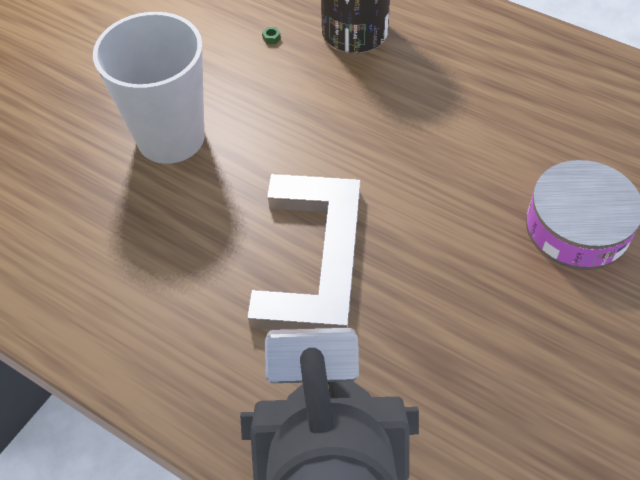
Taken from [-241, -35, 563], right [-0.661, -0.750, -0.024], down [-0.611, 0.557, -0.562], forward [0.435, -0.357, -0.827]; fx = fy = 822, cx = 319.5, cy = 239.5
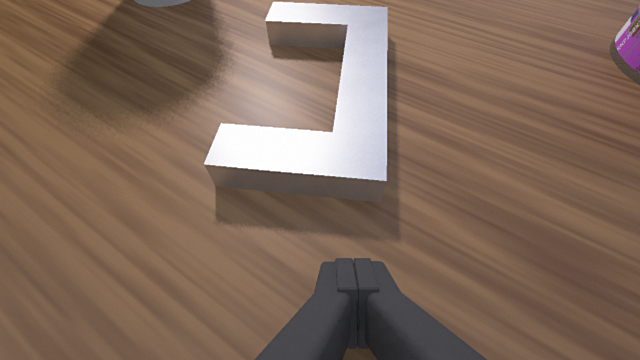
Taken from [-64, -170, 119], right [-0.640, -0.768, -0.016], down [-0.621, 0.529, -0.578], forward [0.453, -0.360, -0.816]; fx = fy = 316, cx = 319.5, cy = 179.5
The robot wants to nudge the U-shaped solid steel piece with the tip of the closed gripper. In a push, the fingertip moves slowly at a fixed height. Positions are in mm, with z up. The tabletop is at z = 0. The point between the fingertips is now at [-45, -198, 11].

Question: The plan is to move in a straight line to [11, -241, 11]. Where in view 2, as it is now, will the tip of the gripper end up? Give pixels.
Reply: [338, 133]

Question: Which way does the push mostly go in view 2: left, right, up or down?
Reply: up

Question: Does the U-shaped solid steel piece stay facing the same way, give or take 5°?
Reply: Yes

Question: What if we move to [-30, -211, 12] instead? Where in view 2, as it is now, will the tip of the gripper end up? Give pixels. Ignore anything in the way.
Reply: [349, 230]

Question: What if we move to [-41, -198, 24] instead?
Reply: [347, 263]

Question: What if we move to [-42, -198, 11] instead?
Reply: [346, 277]
